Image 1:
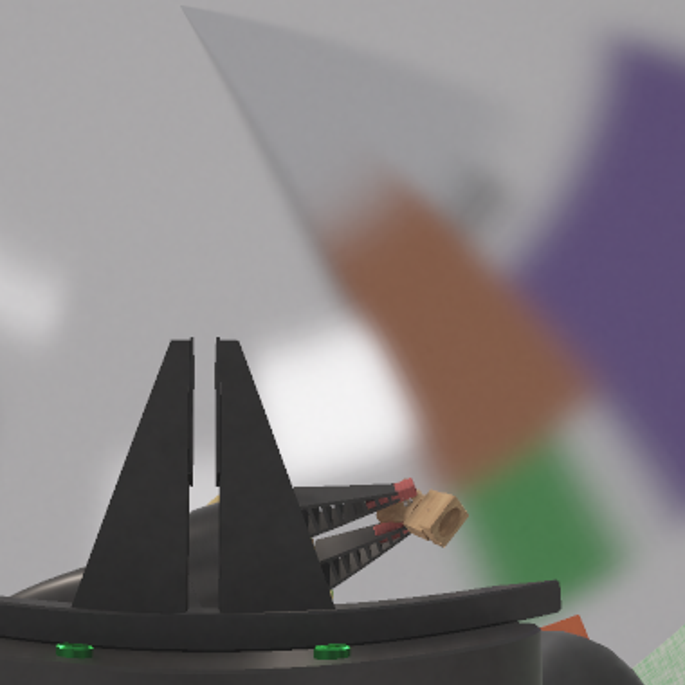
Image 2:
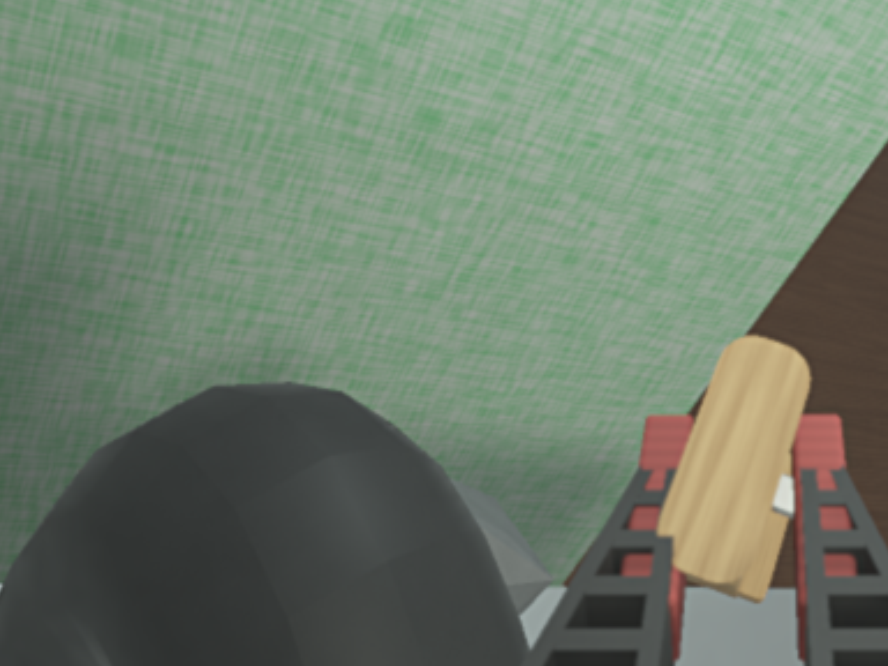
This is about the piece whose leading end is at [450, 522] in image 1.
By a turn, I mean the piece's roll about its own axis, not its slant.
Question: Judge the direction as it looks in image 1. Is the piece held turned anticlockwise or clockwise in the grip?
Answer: anticlockwise
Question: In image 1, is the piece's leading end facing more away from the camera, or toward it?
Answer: toward
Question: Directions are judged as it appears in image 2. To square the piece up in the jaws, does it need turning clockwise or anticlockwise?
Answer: anticlockwise
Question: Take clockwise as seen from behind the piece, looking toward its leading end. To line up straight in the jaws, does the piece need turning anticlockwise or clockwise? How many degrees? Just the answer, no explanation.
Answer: 19° anticlockwise
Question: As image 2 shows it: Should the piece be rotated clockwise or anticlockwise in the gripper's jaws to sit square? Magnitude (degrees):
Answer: 19° anticlockwise
